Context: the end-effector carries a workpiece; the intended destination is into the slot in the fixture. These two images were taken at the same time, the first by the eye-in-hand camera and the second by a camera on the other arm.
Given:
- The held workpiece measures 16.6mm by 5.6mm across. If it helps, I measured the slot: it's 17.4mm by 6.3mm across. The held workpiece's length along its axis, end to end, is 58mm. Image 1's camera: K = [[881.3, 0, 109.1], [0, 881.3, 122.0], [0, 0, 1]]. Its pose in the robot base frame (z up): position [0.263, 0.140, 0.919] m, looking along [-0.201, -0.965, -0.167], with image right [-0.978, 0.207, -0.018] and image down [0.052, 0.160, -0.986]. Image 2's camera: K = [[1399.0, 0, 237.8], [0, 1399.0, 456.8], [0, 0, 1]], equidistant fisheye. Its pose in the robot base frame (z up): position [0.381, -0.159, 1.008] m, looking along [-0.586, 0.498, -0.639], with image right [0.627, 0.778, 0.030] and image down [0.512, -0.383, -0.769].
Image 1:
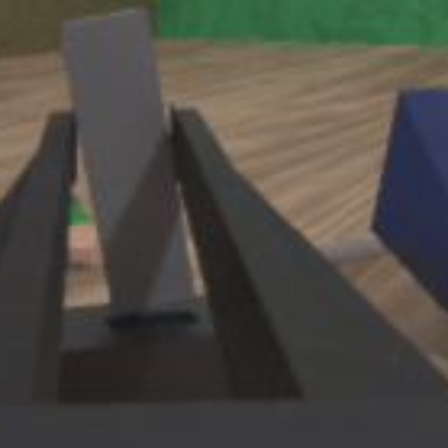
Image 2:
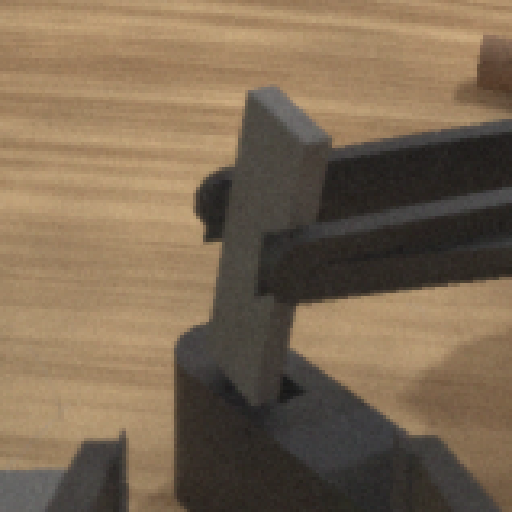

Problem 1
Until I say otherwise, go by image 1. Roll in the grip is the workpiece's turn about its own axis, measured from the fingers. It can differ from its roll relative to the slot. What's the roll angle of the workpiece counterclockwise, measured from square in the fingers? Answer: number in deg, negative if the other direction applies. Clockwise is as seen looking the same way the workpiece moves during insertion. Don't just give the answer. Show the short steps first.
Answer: Across its bottom, its midline runs from [112, 312] to [193, 294]
Square in the fingers, that would run from [112, 310] to [194, 296]
So it's rolled about 5° counterclockwise
So: 5
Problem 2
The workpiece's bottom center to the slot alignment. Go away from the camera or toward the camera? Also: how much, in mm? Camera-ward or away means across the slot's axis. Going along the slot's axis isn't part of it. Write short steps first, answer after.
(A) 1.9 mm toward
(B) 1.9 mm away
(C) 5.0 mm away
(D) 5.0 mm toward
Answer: Image 1: bottom at [153, 303], slot at [152, 320]
Image 2: bottom at [240, 374], slot at [264, 375]
Let g be the gap along the axis, d the offset away from image 1's camera, and s the offset to the right in image 1
s ≈ 0.2 mm
In image 1 it looks 3.2 mm out along the axis: 0.93 g + 0.38 d = 3.2
In image 2 it looks -4.5 mm across the axis (right is positive): -0.89 d - 0.45 s = -4.5
Solving: g = 1.4 mm, d = 5.0 mm
So: D
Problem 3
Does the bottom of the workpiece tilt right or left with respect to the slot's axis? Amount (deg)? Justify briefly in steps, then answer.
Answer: Bottom at [153, 303]
50 mm back along its center line: [109, 58]
If it were straight, that would be at [150, 53]
The difference has a component of 41.4 px left
At about 5.28 px/mm, that's 41.4 / 5.28 = 7.8 mm
Its top leans asin(7.8 / 50) = 9° that way, so its bottom points right
So: Right, 9°
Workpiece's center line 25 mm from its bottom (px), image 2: [259, 271]
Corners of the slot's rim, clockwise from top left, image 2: [222, 359], [248, 347], [307, 391], [281, 404]
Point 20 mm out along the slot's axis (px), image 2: [269, 285]
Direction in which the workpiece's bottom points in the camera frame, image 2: [-0.13, 0.68, 0.73]
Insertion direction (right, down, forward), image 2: [-0.03, 0.77, 0.64]
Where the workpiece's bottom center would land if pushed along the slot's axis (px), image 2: [240, 380]
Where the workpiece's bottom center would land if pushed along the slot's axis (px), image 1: [153, 310]
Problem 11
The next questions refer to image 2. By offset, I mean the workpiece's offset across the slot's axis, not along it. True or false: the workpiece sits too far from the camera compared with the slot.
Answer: False
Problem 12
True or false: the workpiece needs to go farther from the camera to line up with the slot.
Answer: True
